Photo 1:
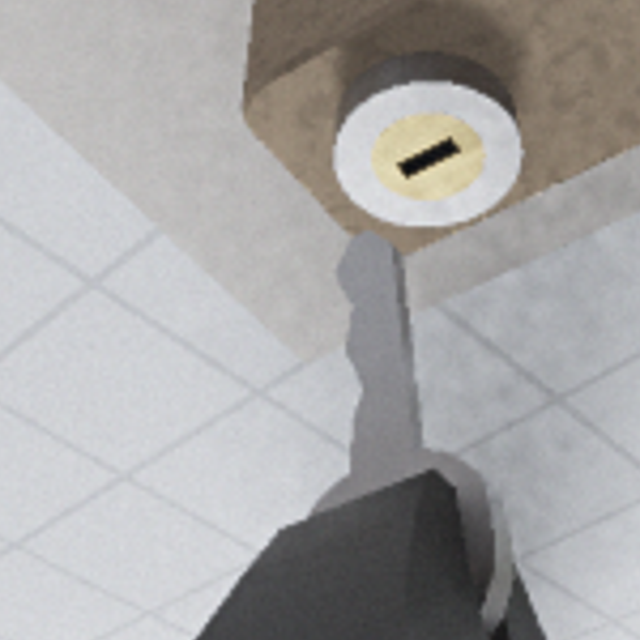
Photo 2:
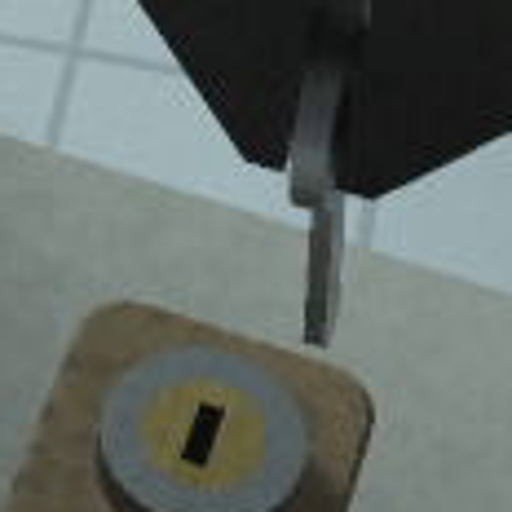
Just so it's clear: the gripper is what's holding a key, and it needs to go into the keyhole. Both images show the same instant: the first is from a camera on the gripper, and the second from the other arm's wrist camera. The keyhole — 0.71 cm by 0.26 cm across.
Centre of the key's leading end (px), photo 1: (365, 239)
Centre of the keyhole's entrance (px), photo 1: (428, 157)
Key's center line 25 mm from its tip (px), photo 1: (386, 464)
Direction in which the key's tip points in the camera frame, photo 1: [-0.06, -0.79, 0.61]
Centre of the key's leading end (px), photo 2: (321, 336)
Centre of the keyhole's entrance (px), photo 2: (202, 434)
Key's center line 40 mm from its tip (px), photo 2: (342, 47)
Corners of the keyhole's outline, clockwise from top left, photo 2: (200, 401), (225, 409), (204, 468), (179, 459)
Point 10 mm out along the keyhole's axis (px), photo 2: (213, 380)
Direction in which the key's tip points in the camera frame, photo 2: [0.10, 0.67, 0.73]
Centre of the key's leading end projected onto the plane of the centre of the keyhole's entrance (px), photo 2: (293, 441)
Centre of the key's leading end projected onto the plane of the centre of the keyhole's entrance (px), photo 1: (364, 116)
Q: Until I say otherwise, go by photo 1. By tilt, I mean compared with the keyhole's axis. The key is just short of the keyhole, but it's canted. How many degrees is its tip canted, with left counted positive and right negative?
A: +3°
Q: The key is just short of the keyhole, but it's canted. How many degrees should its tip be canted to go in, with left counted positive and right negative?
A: -3°
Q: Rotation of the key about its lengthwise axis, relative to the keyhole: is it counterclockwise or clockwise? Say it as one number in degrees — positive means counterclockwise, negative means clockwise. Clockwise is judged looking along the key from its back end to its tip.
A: 0
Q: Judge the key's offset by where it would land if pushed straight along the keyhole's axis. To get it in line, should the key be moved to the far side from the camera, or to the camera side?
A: To the far side from the camera, 6.0 mm.
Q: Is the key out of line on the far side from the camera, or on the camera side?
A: On the camera side, 6.0 mm.
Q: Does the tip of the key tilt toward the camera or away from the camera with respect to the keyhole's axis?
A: Toward
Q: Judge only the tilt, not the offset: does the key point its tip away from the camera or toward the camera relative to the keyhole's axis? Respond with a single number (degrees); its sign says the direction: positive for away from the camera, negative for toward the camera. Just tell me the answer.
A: -5
